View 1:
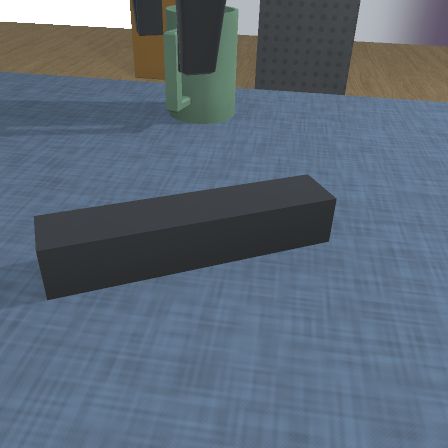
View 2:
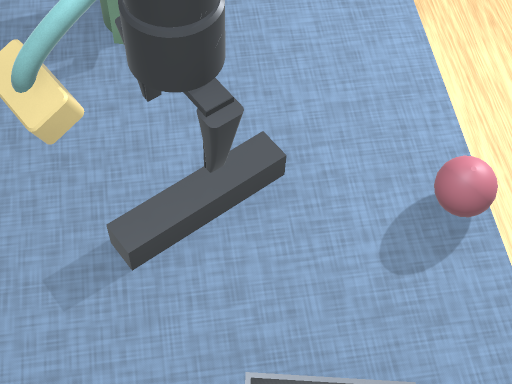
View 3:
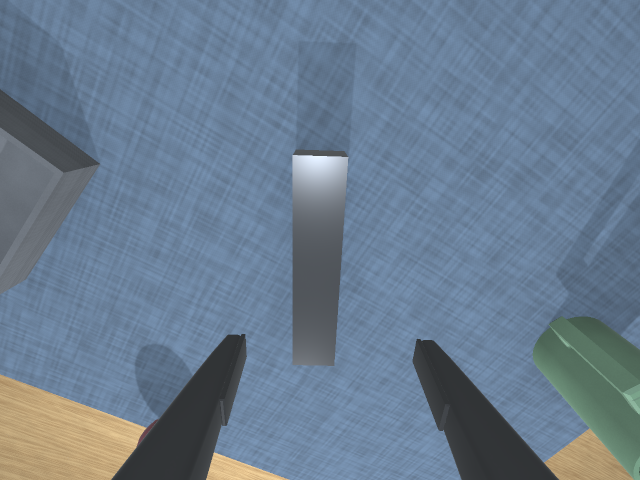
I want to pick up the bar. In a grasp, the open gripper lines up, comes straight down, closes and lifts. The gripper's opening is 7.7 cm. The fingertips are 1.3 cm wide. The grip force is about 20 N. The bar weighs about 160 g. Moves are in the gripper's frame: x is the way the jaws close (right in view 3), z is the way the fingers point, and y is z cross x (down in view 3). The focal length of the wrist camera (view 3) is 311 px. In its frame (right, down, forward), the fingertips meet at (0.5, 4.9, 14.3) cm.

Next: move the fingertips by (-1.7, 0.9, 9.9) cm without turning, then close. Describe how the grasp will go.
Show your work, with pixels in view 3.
Open fingertips: (252, 263) and (353, 266)
Their height above the table: 1.4 cm
Way in: clear.
The fingers overlap it by 1.6 cm from their tips.
Width at the pads: 3.3 cm
Once gripped, the pads press on it head-on.
Weight: about 160 g
Center of mass: (316, 265), 0.1 cm horizontally from the middle of where it's gripped
The pads can hold that.
Answer: It's held firmly, and lifts cleanly.

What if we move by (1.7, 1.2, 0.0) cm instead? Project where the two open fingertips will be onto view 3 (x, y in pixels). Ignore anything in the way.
(284, 366) and (446, 370)

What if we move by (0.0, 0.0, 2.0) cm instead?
(254, 317) and (403, 322)
